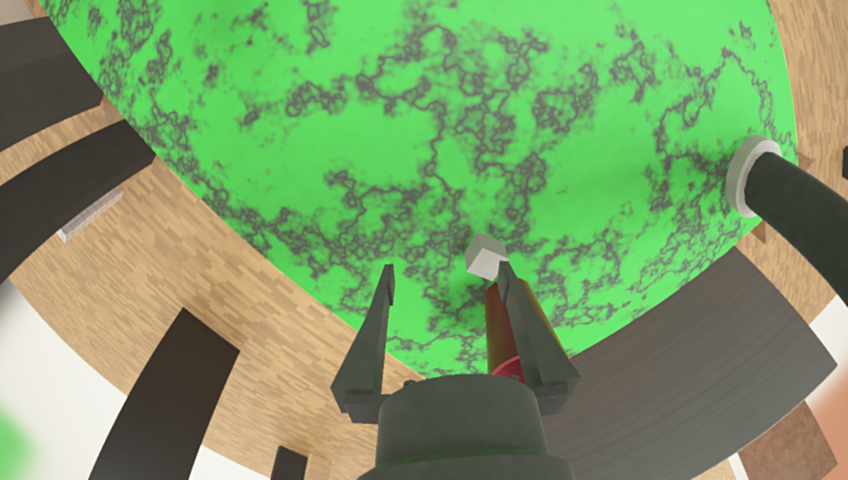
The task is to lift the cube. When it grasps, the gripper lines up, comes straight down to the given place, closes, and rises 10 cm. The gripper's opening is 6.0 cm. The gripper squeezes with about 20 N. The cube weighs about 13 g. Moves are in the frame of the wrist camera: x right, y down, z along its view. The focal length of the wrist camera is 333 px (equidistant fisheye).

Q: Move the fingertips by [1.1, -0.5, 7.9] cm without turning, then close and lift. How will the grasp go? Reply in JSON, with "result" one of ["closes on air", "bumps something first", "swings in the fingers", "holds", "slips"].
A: {"result": "bumps something first"}

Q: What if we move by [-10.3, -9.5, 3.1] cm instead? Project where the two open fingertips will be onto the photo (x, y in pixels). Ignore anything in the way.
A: [264, 139] and [339, 131]

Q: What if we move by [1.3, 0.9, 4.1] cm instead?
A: [418, 280] and [502, 277]
